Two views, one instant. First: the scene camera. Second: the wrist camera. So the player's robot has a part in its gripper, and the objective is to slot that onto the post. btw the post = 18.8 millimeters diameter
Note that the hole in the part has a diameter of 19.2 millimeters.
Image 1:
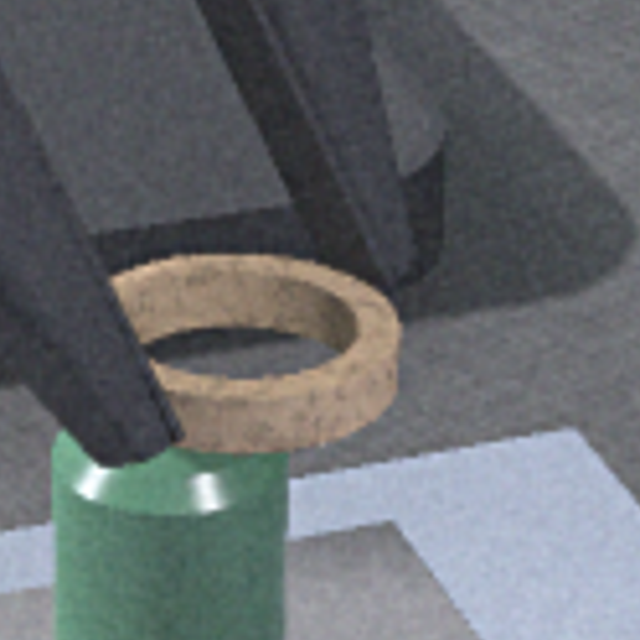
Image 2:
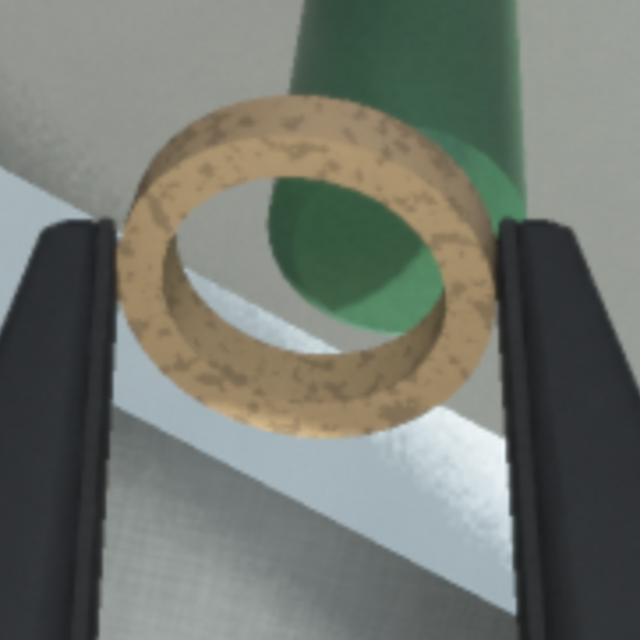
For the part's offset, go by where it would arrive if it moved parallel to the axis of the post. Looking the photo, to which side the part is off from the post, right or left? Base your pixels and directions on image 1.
Right

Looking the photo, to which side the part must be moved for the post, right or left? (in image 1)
Left

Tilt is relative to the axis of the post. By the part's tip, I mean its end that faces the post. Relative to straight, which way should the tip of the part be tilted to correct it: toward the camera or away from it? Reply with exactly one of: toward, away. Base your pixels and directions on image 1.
away

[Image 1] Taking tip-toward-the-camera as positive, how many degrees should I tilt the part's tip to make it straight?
-2 degrees

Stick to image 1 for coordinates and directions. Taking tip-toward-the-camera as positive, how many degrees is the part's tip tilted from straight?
2 degrees

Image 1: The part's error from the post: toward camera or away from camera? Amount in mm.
Away from camera, 3.1 mm.

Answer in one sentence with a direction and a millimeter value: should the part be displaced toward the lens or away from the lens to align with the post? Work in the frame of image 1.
It should be displaced 3.1 mm toward the lens.

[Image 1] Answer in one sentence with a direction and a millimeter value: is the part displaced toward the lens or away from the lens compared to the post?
It is displaced 3.1 mm away from the lens.
